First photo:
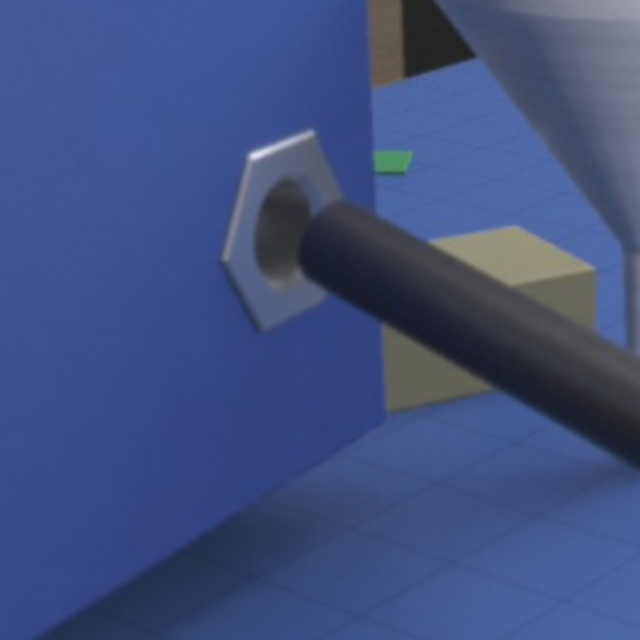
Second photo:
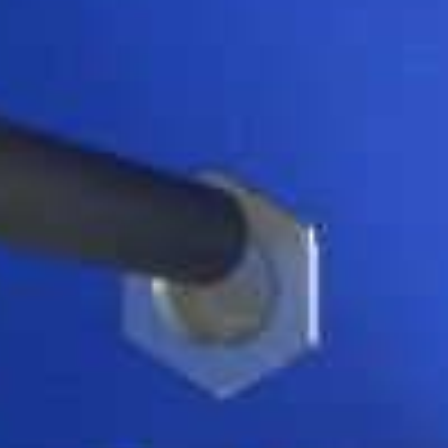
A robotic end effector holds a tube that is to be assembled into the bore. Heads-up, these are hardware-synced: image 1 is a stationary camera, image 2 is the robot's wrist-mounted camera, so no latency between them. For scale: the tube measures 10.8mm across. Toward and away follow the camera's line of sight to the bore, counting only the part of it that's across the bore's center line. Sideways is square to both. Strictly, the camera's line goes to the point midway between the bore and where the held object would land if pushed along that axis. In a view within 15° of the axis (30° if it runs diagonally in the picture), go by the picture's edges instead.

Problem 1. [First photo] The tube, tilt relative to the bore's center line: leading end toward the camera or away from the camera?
Away
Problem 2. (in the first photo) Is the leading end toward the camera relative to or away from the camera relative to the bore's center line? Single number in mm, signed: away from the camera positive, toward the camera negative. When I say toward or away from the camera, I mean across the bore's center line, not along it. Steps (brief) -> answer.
The first photo: leading end at [332, 242], bore at [289, 231]
The second photo: leading end at [202, 235], bore at [215, 283]
Let g be the gap along the axis, d the offset away from the first photo's camera, and s the offset downward in the first photo
s ≈ 0.4 mm
In the first photo it looks 5.1 mm out along the axis: 0.82 g + 0.57 d = 5.1
In the second photo it looks -5.1 mm across the axis (down is positive): 0.7 d - 0.71 s = -5.1
Solving: g = 11.0 mm, d = -6.9 mm
Answer: -6.9
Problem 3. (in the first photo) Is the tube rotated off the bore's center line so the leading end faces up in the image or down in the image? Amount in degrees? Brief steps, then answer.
Leading end at [332, 242]
30 mm back along its center line: [514, 343]
If it were straight, that would be at [554, 278]
The difference has a component of 70.0 px down in the image
At about 9.0 px/mm, that's 70.0 / 9.0 = 7.8 mm
Its tail end leans asin(7.8 / 30) = 15° that way, so its leading end points up in the image
Answer: 15° up
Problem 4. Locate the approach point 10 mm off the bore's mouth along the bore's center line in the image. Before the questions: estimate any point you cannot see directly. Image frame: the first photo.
[356, 243]
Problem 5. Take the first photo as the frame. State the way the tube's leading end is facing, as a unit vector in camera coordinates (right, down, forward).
[-0.73, -0.41, 0.55]
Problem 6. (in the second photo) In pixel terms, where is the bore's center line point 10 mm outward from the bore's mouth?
[187, 296]
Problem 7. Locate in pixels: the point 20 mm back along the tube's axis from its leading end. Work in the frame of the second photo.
[101, 209]
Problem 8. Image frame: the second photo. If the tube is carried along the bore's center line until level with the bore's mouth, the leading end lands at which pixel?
[232, 225]
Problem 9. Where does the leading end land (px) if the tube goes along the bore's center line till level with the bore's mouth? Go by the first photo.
[256, 229]
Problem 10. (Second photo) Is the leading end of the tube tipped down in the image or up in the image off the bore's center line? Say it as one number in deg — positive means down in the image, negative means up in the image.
+16
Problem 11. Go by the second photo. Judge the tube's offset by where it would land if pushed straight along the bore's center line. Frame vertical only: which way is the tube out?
Toward the top
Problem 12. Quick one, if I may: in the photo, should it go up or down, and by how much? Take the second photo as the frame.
Down, 5.3 mm
